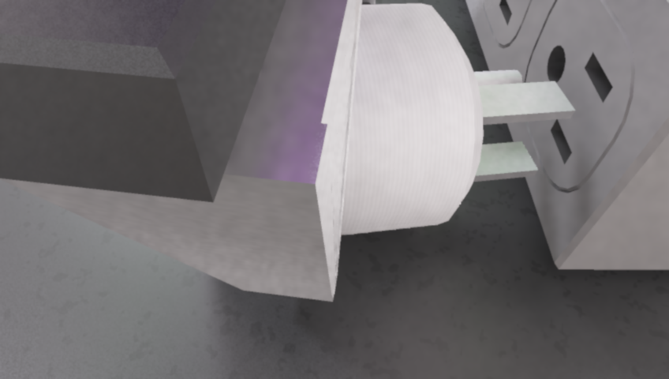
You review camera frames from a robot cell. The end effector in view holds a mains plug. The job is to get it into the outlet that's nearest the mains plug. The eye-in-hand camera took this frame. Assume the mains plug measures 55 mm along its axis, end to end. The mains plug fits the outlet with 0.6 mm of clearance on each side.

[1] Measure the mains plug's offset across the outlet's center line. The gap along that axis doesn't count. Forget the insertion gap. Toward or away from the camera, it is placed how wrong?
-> Too far away from the camera

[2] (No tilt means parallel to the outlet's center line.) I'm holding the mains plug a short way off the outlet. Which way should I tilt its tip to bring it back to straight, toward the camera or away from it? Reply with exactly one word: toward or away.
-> toward

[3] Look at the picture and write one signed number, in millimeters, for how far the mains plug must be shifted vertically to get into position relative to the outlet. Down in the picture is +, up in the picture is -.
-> -3.2 mm

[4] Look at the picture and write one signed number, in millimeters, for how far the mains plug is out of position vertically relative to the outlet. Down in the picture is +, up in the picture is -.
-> +3.2 mm

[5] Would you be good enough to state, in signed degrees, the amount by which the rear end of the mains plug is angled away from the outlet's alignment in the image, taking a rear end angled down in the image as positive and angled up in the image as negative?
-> +4.4°
